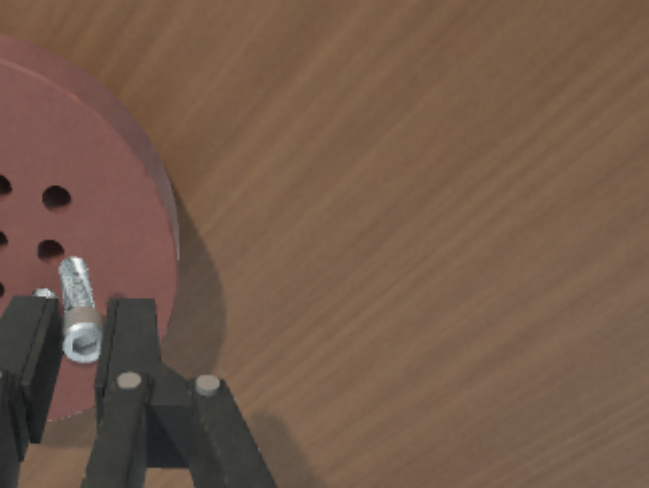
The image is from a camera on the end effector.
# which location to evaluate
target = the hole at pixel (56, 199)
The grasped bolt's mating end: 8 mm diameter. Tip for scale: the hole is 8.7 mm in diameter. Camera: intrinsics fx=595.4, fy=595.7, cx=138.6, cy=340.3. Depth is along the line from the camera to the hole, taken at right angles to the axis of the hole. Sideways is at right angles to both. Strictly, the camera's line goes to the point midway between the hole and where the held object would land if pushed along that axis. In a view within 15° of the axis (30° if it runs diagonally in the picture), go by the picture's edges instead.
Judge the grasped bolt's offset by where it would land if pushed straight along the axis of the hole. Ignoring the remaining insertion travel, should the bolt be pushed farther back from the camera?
No.
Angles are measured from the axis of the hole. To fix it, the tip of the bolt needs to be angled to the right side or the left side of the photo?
It needs to be angled to the right side.
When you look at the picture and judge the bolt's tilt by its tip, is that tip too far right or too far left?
The tip is too far left.
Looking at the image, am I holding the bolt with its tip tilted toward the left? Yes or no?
Yes
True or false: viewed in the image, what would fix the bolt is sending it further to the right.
False
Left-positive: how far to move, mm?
11 mm
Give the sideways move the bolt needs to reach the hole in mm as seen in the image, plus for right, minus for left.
-11 mm
